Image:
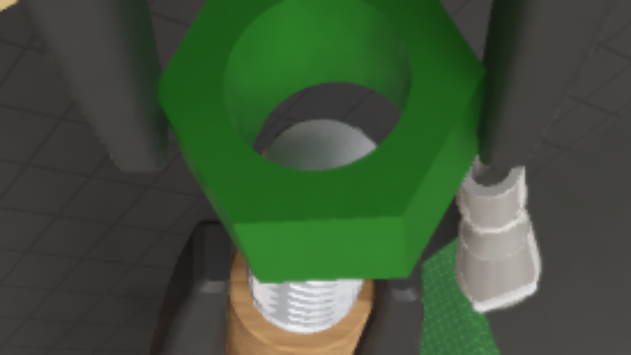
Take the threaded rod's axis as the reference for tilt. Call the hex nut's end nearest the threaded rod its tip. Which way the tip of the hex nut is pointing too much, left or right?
It points too much to the right.
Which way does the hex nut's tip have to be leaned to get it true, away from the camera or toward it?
Toward
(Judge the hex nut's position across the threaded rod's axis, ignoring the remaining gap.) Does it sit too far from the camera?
No.
